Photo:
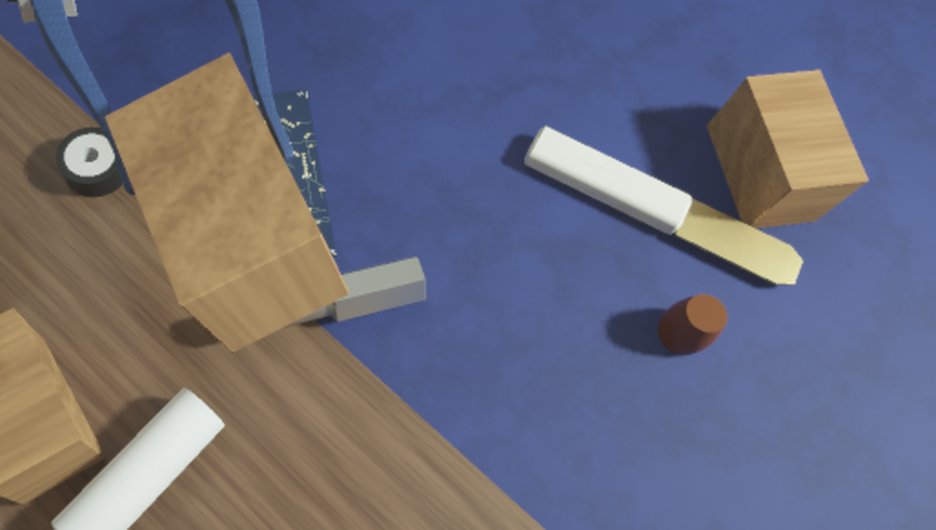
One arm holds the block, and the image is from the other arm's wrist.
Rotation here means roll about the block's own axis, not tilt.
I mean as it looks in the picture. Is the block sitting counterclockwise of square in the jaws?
yes
